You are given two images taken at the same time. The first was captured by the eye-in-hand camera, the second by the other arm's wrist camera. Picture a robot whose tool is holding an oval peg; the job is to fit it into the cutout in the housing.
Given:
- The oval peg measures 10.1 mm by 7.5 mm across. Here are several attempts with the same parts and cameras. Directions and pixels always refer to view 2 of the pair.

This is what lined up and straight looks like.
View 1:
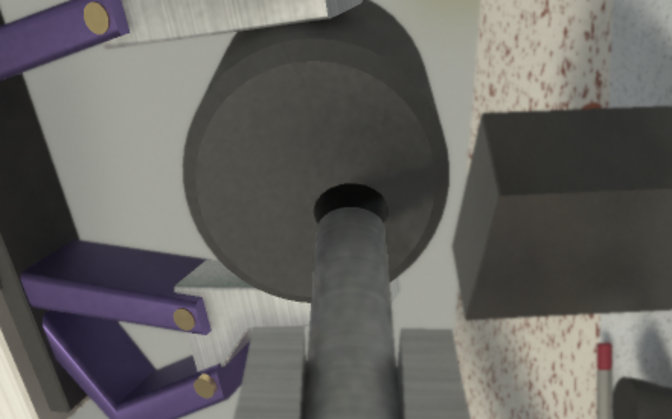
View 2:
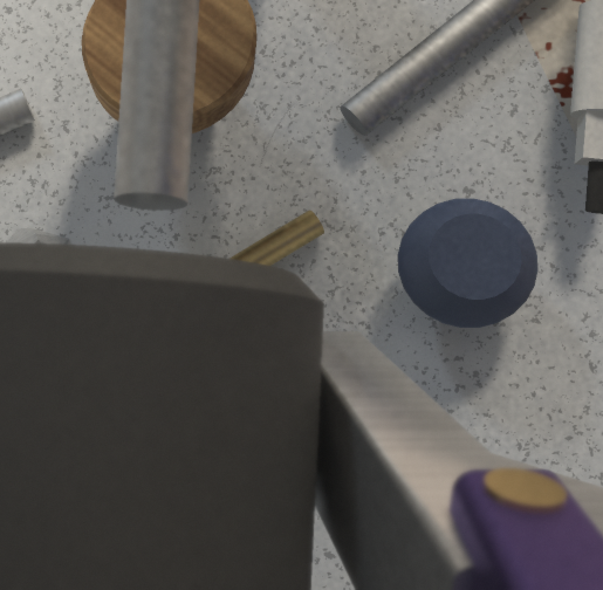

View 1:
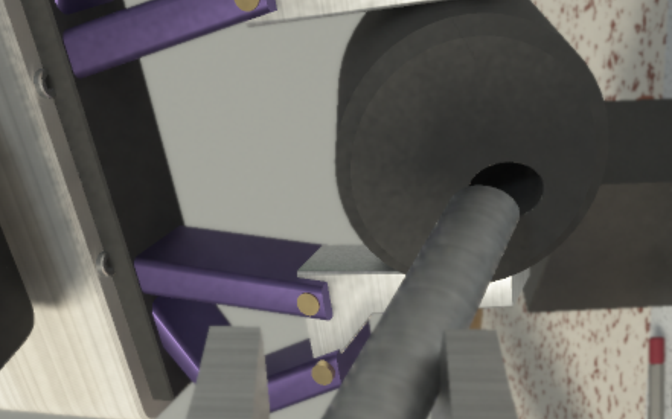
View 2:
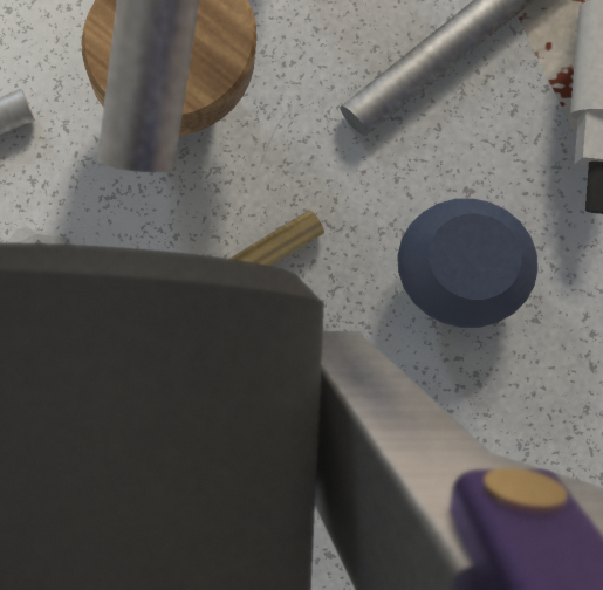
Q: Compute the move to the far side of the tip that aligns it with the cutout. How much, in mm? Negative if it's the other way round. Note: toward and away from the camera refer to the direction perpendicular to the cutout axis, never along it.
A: 5
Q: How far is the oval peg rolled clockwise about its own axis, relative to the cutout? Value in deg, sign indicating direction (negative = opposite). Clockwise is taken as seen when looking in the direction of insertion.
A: 0.0
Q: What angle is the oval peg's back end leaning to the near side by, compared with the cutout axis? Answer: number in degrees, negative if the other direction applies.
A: 21.2
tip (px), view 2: (135, 162)
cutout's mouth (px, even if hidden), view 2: (146, 276)
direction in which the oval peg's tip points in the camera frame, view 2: [-0.12, 0.95, 0.29]
